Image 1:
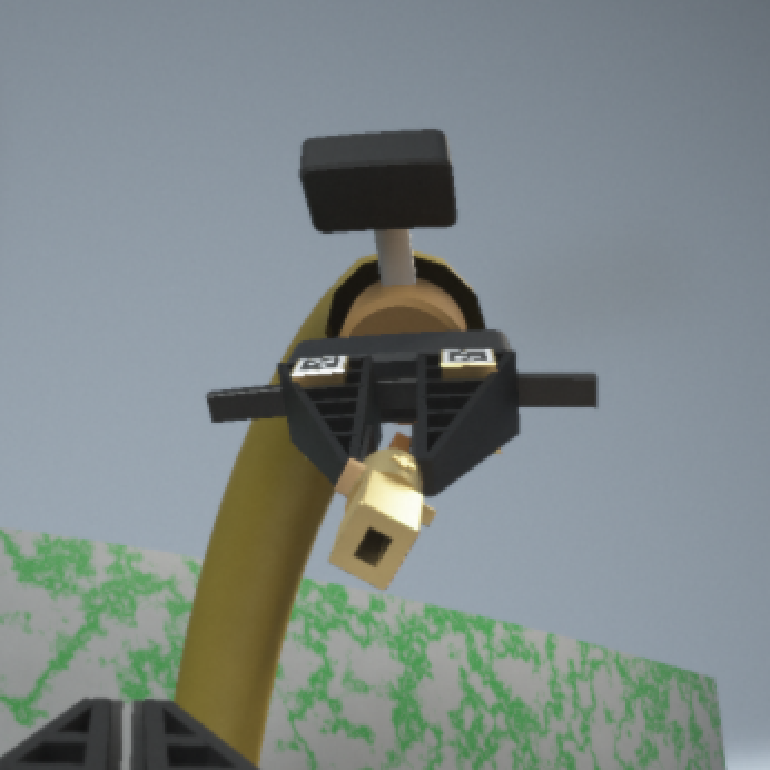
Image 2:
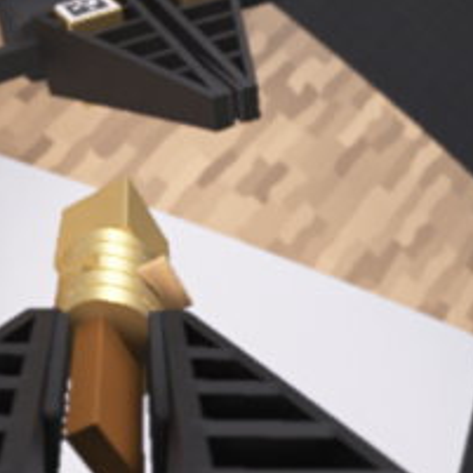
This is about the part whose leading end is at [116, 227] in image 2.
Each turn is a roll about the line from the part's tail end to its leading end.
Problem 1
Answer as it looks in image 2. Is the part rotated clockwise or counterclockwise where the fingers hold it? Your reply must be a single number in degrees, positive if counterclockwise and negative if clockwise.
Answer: 32
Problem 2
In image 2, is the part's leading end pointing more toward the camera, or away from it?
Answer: away
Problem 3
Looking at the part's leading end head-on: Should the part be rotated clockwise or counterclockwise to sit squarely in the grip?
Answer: counterclockwise
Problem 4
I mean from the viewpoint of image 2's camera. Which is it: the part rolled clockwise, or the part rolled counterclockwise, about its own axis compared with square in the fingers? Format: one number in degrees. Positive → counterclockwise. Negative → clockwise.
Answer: 32
